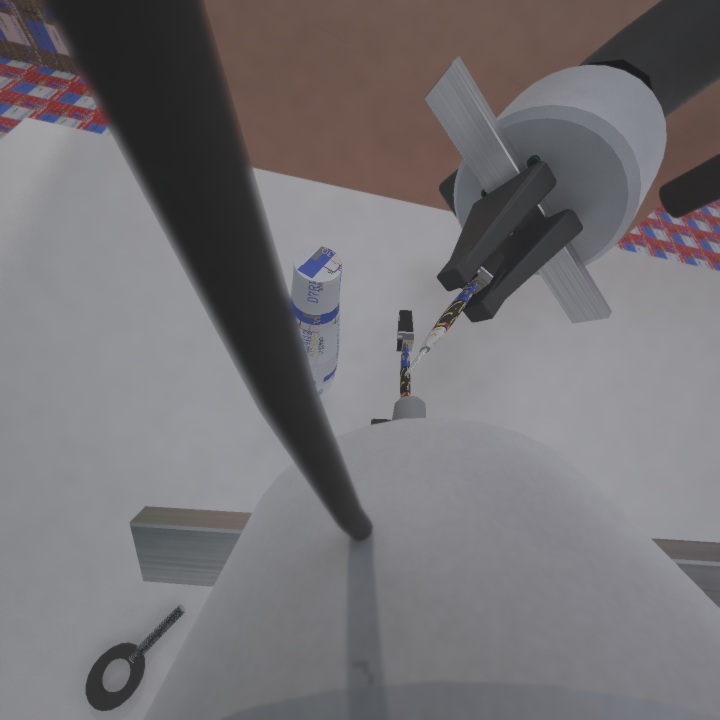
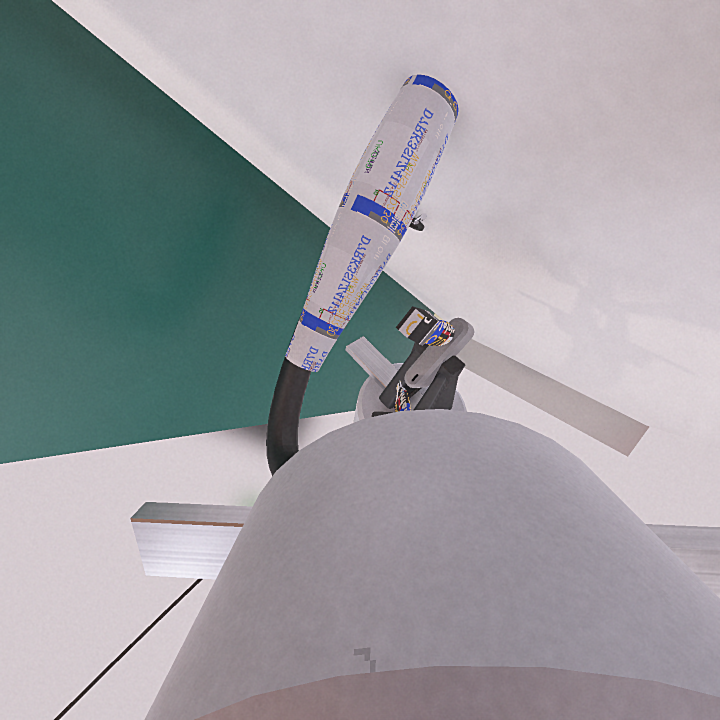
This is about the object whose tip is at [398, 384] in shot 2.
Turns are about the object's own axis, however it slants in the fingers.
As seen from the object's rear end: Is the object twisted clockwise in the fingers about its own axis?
yes

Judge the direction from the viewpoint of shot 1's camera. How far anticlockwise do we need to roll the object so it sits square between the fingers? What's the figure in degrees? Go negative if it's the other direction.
-16
